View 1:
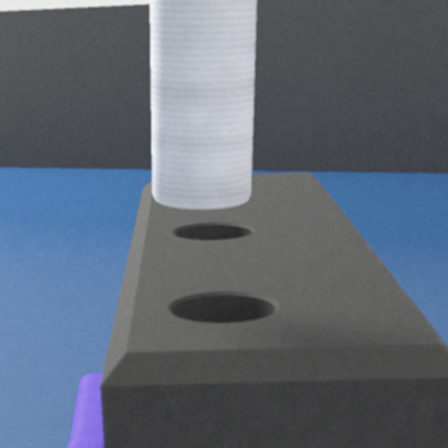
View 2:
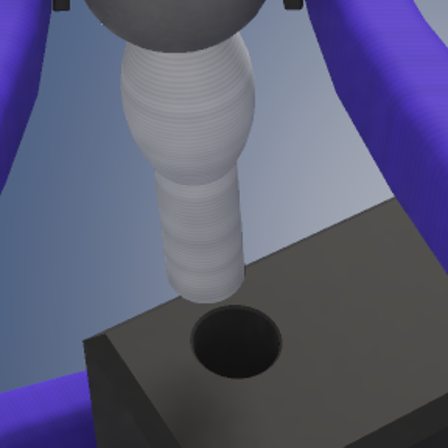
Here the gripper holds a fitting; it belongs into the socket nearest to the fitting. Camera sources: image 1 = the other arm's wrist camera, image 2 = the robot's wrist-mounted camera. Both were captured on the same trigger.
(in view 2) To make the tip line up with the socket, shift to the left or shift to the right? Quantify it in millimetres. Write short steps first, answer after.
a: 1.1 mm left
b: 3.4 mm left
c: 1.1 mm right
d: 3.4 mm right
Tip at [205, 273], socket at [235, 341]
Gap along the axis ≈ 12.3 mm
Pushed straight in, it lands at [209, 337]
Its miss has a component of 25.8 px to the left
Scale that way ≈ 7.63 px/mm
Offset = 25.8 / 7.63 = 3.4 mm
So: d
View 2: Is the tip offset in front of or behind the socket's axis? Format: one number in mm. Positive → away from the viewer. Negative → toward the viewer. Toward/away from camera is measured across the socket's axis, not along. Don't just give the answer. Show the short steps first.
View 2: tip at [205, 273], socket at [235, 341]
View 1: tip at [201, 198], socket at [223, 306]
Let g be the gap along the axis, d the offset away from view 2's camera, and s the offset to the right in view 2
s ≈ -3.4 mm
In view 2 it looks 8.2 mm out along the axis: 0.64 g + 0.77 d + 0.01 s = 8.2
In view 1 it looks 11.0 mm out along the axis: 0.96 g + 0.13 d + 0.25 s = 11.0
Solving: g = 12.3 mm, d = 0.5 mm
So: +0.5
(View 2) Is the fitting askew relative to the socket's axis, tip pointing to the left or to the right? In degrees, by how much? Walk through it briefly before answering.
Tip at [205, 273]
30 mm back along its center line: [189, 101]
If it were straight, that would be at [194, 93]
The difference has a component of 6.1 px to the left
At about 8.68 px/mm, that's 6.1 / 8.68 = 0.7 mm
Its rear end leans asin(0.7 / 30) = 1° that way, so its tip points to the right
So: Right, 1°
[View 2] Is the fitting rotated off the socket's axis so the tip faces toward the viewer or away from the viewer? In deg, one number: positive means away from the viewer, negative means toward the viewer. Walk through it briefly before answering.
If it were straight, the fitting would be seen about 42° from end-on
It's seen about 40° from end-on
Its rear end leans 42 - 40 = 2° toward the viewer, so its tip points away from the viewer
So: +2
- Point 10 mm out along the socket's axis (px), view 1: [222, 214]
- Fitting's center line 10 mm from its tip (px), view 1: [202, 96]
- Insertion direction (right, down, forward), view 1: [0.04, 0.93, 0.37]
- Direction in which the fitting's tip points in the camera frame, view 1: [0.01, 0.91, 0.41]
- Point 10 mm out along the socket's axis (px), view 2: [233, 288]
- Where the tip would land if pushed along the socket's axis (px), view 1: [203, 314]
